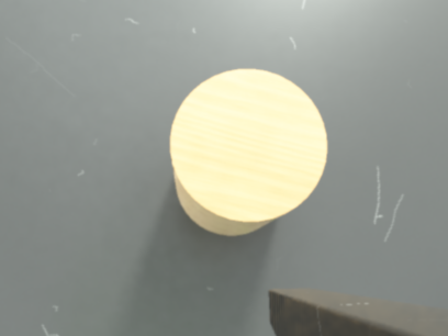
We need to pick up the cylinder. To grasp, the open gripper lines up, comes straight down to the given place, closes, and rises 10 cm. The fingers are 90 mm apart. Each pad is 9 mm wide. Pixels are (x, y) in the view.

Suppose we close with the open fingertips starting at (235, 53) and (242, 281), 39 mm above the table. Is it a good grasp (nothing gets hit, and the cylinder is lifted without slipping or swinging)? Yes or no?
Yes
